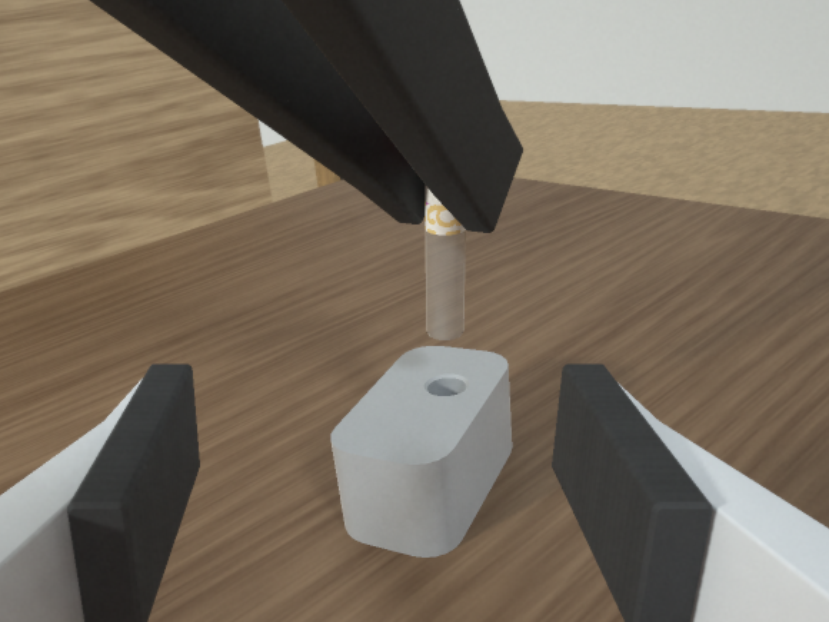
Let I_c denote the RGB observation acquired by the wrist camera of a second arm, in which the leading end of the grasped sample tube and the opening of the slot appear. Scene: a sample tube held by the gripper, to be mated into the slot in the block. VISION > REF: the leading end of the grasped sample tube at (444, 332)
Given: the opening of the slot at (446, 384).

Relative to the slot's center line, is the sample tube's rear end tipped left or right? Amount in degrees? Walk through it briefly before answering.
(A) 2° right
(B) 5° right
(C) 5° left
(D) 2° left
Tip at (444, 332)
30 mm back along its center line: (445, 222)
If it were straight, that would be at (435, 221)
The difference has a component of 10.3 px right
At about 4.16 px/mm, that's 10.3 / 4.16 = 2.5 mm
Its rear end leans asin(2.5 / 30) = 5° that way, so its tip points left
Answer: B

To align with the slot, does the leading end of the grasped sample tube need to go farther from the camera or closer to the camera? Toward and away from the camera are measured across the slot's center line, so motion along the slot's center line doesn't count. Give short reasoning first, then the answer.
Tip at (444, 332), slot at (446, 384)
Gap along the axis ≈ 19.1 mm
Pushed straight in, it lands at (450, 396)
Its miss has a component of 11.6 px closer to the camera
Scale that way ≈ 1.83 px/mm
Offset = 11.6 / 1.83 = 6.3 mm
Answer: Farther
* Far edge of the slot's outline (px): (445, 375)
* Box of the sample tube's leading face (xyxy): [427, 324, 461, 340]
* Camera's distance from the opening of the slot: 21.6 cm
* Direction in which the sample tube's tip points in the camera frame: [0.05, 0.89, 0.45]
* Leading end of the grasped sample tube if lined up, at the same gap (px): (441, 322)
